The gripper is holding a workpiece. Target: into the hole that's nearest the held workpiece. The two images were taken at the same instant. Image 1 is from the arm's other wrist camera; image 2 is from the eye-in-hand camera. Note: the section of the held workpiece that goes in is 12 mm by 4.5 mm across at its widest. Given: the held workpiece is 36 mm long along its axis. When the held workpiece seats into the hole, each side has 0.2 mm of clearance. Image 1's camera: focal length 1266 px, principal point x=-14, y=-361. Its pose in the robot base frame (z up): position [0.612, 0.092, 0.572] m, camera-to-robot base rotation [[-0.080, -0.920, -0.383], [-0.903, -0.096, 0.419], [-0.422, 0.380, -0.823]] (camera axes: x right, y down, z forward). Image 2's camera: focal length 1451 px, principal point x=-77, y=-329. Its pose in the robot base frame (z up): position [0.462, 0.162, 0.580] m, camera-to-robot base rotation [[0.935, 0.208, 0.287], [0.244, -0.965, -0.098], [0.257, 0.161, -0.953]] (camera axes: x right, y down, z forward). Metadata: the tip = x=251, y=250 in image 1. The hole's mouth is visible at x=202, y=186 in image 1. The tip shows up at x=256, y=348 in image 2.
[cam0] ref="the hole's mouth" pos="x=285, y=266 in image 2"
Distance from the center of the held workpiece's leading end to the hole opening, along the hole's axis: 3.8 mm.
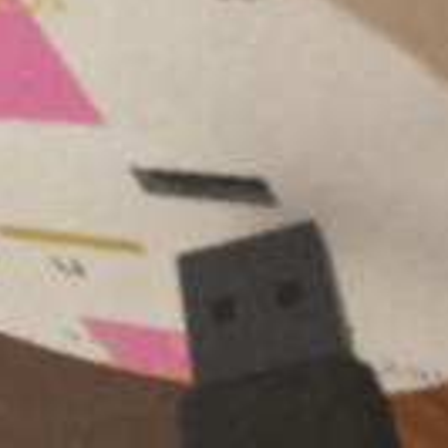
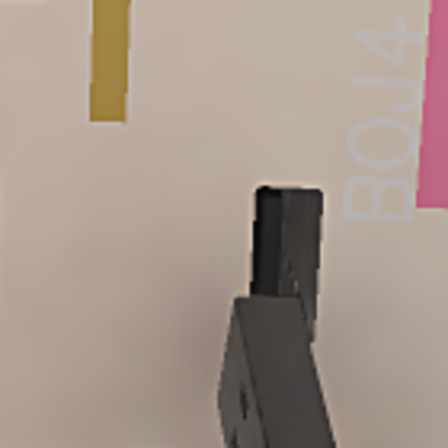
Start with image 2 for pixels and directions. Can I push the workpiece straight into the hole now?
Not yet. Tilt the workpiece's rear end 22° toward the camera, pivoting on its tip. Move the workpiece 3.5 mm right and 3.3 mm toward the camera. Then slide it straight in.
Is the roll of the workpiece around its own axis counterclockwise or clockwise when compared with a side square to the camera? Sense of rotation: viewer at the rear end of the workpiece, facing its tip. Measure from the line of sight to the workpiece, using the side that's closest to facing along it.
clockwise
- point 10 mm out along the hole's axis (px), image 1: x=180, y=307
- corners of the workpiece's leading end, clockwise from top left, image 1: x=173, y=253, x=314, y=216, x=330, y=247, x=191, y=282
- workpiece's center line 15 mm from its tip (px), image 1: x=289, y=442
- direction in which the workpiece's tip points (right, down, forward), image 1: [0.00, -0.51, 0.86]
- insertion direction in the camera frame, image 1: [0.30, -0.66, 0.69]
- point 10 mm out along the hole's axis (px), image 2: x=310, y=351
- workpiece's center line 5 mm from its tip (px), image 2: x=270, y=415
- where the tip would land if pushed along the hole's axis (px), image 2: x=248, y=316
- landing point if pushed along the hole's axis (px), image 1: x=258, y=205
